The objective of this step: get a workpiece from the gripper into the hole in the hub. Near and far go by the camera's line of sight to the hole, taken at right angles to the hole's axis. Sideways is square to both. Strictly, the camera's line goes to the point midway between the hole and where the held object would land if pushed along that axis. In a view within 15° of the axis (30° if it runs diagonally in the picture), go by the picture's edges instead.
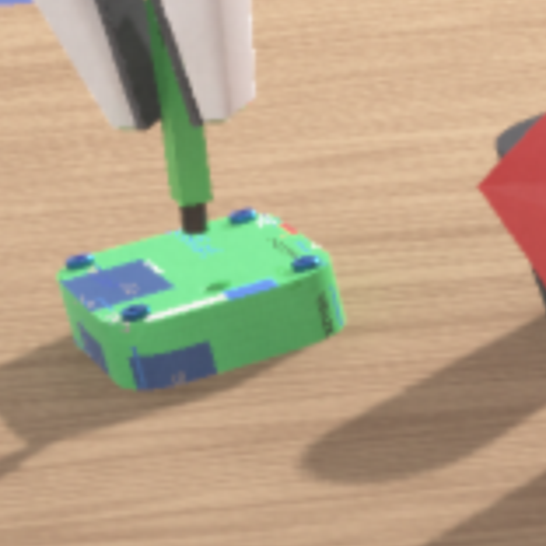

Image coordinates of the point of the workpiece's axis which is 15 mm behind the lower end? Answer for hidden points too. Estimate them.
(185, 151)

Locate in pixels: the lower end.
(195, 232)

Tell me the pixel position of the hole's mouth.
(216, 287)

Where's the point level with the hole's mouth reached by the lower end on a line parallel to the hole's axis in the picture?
(210, 286)

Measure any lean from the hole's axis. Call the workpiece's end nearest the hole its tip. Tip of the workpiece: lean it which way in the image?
Right

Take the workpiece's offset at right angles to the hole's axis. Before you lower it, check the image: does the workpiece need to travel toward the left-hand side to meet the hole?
No
